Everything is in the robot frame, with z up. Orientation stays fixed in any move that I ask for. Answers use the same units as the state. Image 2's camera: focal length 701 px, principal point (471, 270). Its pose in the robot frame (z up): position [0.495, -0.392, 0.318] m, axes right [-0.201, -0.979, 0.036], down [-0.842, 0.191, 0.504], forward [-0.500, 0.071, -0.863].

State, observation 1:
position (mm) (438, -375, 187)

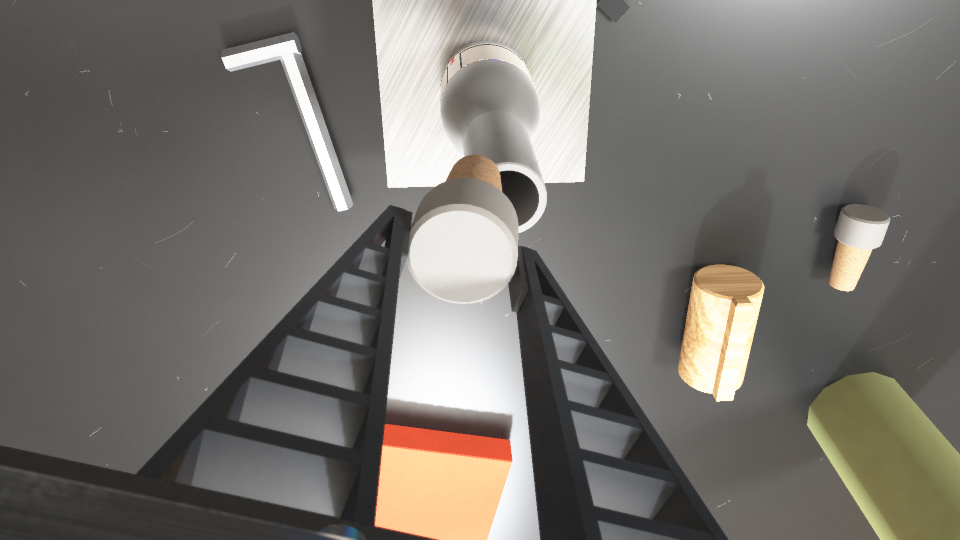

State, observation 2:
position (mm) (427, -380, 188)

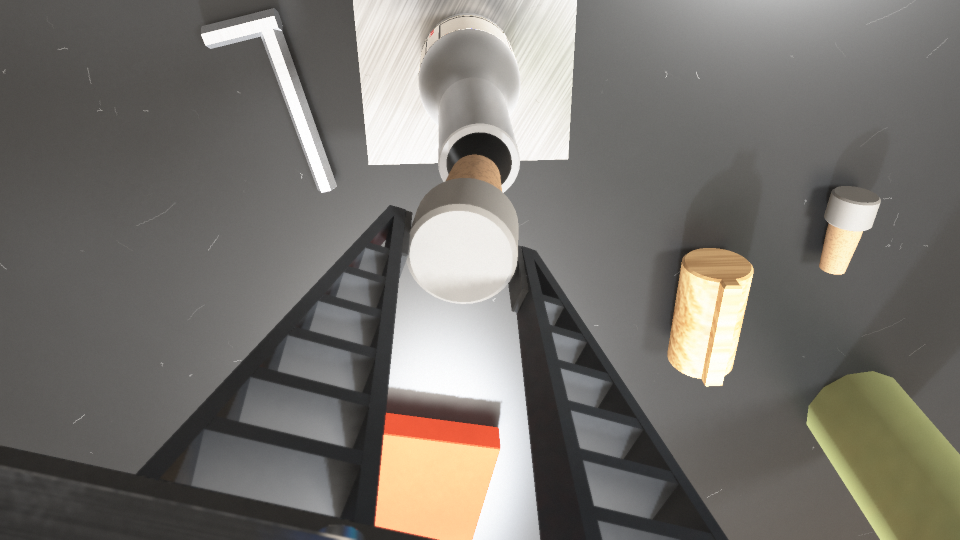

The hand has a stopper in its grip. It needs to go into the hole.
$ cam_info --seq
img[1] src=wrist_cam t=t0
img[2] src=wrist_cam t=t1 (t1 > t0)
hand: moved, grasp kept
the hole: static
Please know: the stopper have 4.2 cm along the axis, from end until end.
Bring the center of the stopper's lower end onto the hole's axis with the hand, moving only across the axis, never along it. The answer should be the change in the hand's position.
(3, -2, 0)

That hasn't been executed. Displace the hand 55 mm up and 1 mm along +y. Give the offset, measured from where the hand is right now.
(0, 1, 55)

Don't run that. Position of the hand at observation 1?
(438, -375, 187)
